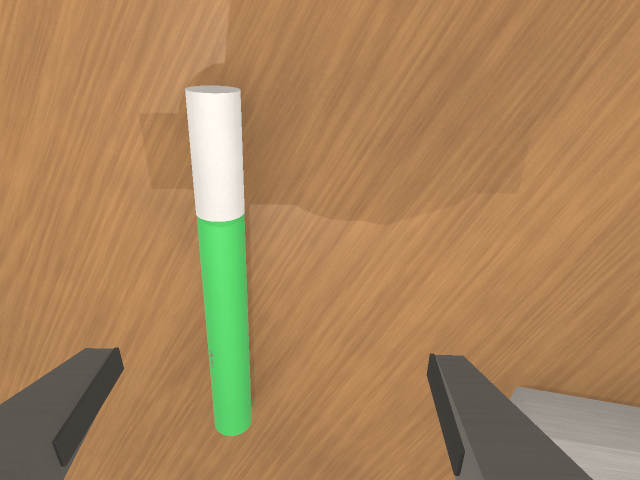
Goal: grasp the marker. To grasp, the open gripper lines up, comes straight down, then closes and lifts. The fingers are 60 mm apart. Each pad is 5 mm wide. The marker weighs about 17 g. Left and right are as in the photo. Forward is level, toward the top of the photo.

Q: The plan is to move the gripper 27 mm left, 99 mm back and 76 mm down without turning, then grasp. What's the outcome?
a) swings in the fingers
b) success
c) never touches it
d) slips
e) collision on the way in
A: b

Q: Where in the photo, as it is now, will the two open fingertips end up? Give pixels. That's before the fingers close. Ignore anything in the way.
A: [176, 411] and [309, 414]

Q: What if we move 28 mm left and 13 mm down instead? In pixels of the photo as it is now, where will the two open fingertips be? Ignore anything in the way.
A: [21, 315] and [287, 320]
